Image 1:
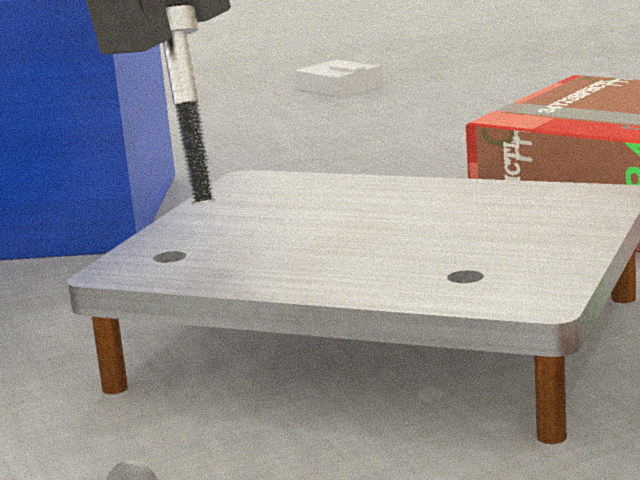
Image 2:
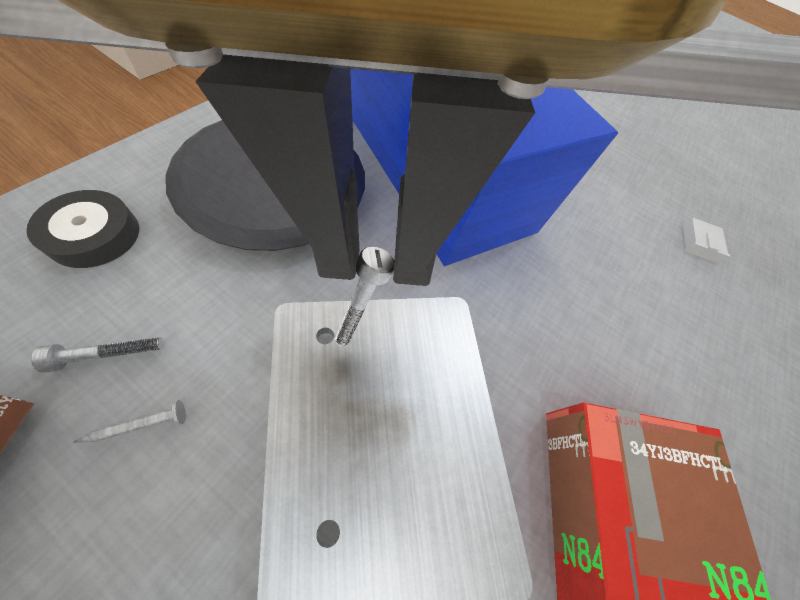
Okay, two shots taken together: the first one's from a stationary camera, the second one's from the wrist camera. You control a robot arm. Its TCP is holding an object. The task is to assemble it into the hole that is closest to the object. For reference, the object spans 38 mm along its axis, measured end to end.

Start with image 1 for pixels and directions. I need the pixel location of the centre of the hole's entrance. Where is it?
[169, 256]

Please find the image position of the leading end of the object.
[204, 202]

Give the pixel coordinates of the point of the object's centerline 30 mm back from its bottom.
[176, 48]

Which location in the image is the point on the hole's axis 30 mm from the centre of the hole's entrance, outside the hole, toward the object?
[150, 104]

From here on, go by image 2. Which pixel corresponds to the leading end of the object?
[342, 340]

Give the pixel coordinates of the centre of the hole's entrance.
[325, 335]

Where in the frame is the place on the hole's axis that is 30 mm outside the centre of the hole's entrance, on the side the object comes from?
[319, 296]

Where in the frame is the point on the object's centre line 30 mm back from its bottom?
[369, 279]

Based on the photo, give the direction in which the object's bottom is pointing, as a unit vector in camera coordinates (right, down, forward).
[-0.36, 0.63, 0.68]

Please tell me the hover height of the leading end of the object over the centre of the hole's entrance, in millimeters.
9.3 mm

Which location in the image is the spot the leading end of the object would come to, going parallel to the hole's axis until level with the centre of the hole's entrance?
[342, 349]

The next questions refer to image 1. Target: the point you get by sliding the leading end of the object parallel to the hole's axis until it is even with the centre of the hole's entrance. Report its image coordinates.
[209, 248]

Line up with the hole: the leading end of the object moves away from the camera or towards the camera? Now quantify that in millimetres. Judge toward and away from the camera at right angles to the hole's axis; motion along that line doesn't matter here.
Towards, 2.3 mm

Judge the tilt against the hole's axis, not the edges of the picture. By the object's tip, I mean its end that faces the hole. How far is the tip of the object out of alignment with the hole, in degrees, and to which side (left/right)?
3 degrees, right

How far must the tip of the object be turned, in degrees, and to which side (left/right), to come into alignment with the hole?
3 degrees, left

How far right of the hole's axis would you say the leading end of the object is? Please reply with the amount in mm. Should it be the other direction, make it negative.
7.7

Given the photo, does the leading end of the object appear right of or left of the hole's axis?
Right

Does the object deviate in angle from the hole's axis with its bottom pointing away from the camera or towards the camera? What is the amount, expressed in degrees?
Towards, 19°
